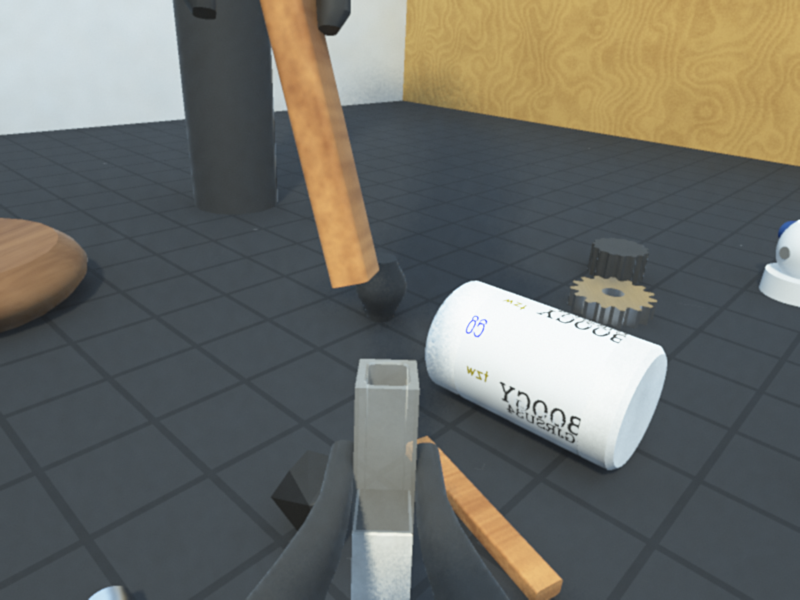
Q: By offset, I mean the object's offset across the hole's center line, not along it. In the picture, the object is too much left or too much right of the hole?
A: Too much left
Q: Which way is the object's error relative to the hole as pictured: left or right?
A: Left
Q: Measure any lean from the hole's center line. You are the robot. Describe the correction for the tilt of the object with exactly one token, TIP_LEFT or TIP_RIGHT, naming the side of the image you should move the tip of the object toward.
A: TIP_LEFT
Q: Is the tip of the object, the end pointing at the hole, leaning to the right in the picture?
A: Yes
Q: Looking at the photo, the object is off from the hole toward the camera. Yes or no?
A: No
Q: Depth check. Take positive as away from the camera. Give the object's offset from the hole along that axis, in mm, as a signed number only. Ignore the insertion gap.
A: +0.9
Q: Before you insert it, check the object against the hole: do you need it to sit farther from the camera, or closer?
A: Closer
